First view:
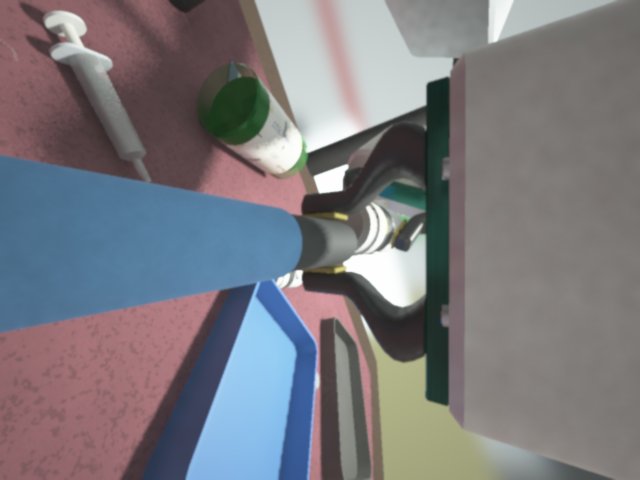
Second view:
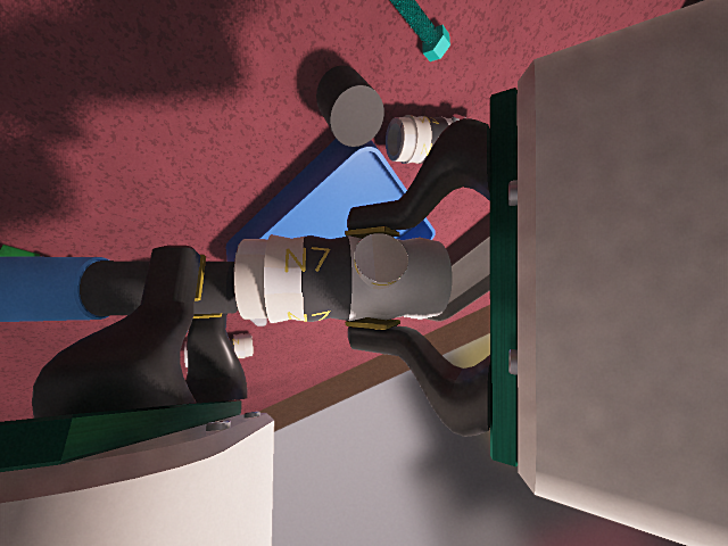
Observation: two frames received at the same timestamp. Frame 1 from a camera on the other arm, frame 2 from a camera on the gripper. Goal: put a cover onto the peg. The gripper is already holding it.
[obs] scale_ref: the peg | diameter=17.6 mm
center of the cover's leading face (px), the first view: [343, 225]
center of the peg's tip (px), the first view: [337, 242]
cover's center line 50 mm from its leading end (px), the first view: [377, 230]
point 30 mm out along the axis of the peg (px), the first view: [362, 242]
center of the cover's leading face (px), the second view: [245, 278]
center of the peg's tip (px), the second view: [234, 287]
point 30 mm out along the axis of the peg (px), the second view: [323, 286]
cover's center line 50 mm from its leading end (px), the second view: [398, 278]
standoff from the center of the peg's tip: 5.3 mm
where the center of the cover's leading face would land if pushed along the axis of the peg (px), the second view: [227, 279]
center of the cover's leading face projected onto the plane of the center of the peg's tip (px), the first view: [337, 224]

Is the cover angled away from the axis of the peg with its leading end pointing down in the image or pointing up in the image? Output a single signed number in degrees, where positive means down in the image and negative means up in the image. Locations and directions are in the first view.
0
